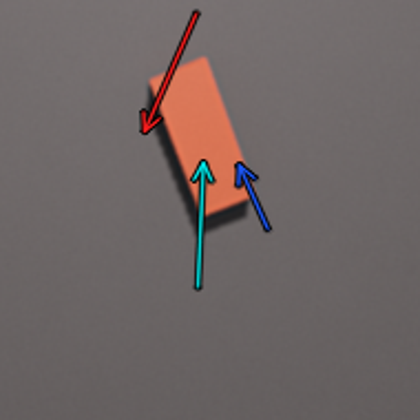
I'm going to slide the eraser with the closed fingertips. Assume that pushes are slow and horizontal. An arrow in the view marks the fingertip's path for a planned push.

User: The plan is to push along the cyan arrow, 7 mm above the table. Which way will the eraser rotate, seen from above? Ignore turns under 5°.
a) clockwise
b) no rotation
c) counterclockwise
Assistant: b
